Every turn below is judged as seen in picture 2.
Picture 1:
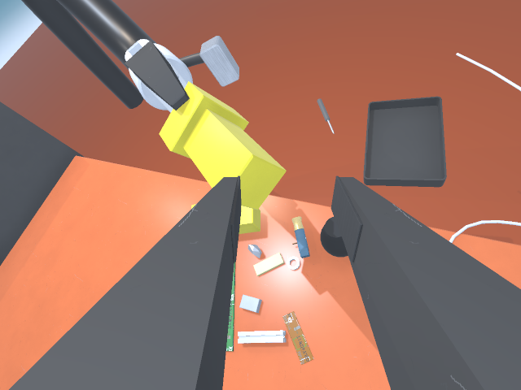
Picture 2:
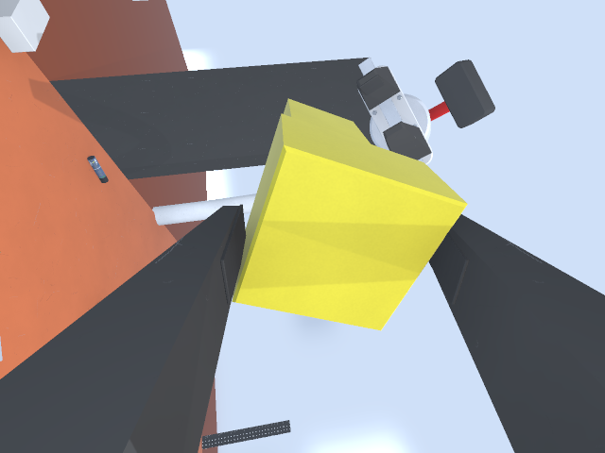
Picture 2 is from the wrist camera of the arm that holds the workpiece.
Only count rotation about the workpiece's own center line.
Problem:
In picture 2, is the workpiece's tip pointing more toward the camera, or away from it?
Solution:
away
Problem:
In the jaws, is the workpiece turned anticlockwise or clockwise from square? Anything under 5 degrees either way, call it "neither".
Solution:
clockwise
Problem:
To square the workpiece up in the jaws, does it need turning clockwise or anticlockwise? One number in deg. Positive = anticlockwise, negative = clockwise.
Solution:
19.5
